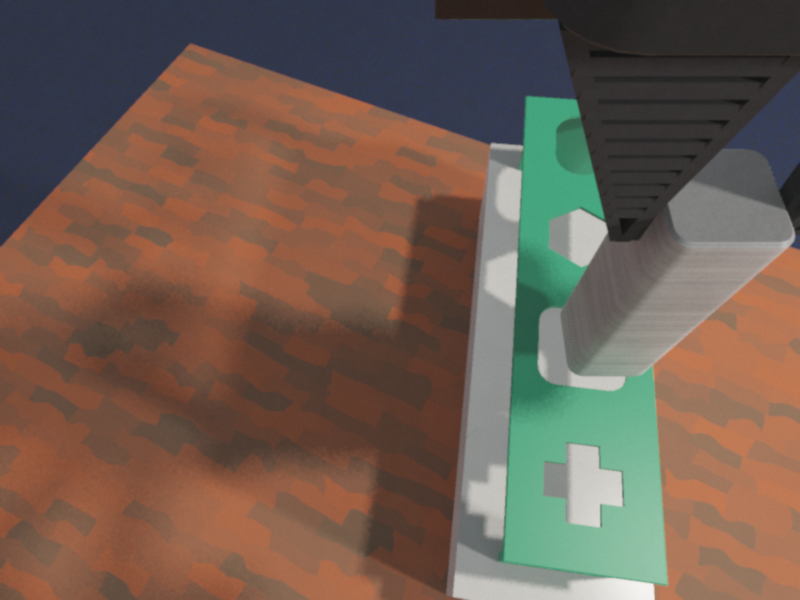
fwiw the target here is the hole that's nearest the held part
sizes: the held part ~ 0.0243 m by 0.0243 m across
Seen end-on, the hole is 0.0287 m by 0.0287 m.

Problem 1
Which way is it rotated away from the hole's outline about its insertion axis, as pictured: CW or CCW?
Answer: CCW
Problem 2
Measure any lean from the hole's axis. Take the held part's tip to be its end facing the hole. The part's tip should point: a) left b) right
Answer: b
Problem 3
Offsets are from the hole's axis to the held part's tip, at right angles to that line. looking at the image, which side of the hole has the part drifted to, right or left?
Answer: right
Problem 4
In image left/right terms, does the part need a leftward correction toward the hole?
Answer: Yes
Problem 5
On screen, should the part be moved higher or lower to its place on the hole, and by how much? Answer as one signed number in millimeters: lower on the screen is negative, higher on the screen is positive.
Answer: +2.6 mm
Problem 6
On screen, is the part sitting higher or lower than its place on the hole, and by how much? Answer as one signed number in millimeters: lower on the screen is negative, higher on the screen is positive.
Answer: -2.6 mm
